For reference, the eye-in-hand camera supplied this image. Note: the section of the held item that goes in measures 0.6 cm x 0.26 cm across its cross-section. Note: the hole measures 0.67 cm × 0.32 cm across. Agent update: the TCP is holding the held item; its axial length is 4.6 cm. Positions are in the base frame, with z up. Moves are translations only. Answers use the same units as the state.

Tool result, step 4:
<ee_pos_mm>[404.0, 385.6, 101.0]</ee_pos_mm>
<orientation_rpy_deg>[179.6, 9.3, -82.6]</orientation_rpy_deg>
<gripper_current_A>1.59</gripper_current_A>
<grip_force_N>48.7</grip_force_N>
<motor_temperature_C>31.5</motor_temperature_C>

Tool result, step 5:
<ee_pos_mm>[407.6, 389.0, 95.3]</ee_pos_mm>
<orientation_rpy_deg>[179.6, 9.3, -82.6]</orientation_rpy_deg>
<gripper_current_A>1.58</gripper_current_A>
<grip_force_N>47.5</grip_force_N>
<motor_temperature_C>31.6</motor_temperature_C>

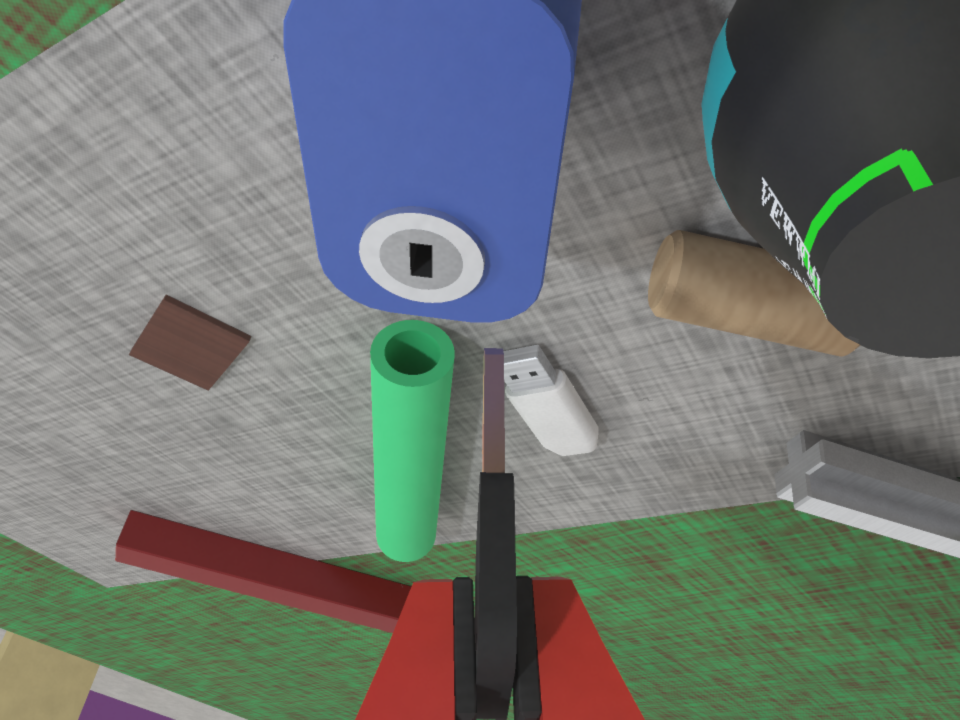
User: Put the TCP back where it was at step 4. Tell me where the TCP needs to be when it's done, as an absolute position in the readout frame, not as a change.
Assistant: [404.0, 385.6, 101.0]
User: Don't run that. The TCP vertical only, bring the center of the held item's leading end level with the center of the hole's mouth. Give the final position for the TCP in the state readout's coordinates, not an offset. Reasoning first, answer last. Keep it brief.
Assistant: Now at [407.6, 389.0, 95.3]
Move by [0.0, 0.0, -11.0]
x: 407.6 + 0.0 = 407.6
y: 389.0 + 0.0 = 389.0
z: 95.3 - 11.0 = 84.3
=> [407.6, 389.0, 84.3]
